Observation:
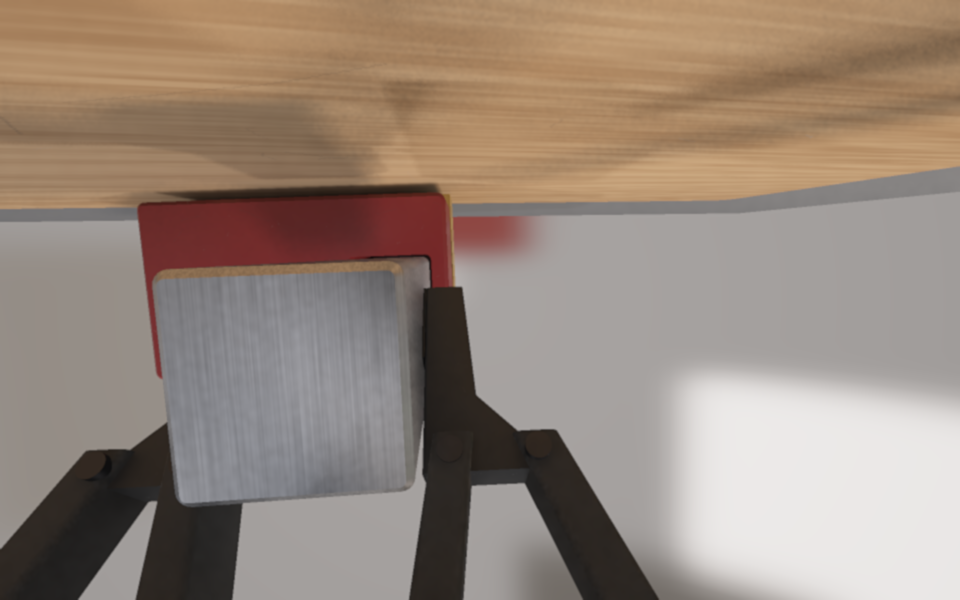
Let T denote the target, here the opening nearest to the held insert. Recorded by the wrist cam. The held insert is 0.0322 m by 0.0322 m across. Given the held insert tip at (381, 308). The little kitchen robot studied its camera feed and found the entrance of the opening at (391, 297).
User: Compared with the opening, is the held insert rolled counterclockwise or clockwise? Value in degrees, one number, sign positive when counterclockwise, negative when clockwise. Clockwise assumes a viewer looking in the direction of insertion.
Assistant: 0
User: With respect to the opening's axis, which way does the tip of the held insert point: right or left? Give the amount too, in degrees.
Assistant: left, 3°
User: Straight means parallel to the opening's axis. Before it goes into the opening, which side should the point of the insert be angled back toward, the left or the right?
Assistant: It should be angled back toward the right.
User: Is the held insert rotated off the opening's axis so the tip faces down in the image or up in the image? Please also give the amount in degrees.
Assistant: down, 1°
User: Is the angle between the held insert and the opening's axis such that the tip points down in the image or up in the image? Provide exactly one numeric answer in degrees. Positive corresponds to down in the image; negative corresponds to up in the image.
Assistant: 1
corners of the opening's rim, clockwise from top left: (346, 257), (431, 254), (434, 336), (352, 339)
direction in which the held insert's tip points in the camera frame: [-0.07, -0.10, 0.99]
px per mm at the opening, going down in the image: 2.5
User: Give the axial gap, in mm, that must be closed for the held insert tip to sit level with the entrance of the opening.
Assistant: Can't tell exactly from nearly end-on: probably 18 to 37 mm. A look from the side would help.
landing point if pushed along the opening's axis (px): (396, 297)
